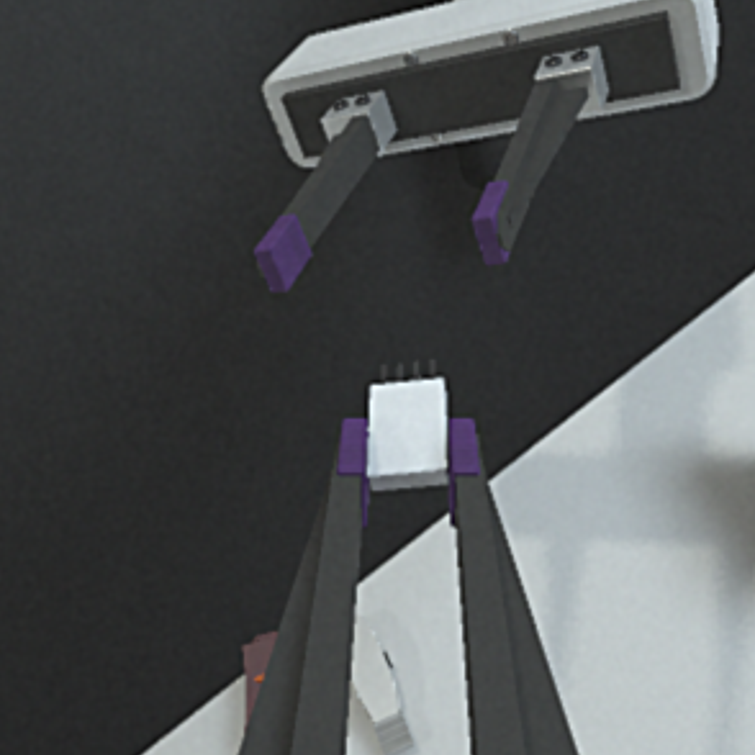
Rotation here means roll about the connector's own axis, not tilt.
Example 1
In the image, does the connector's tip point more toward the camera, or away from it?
away
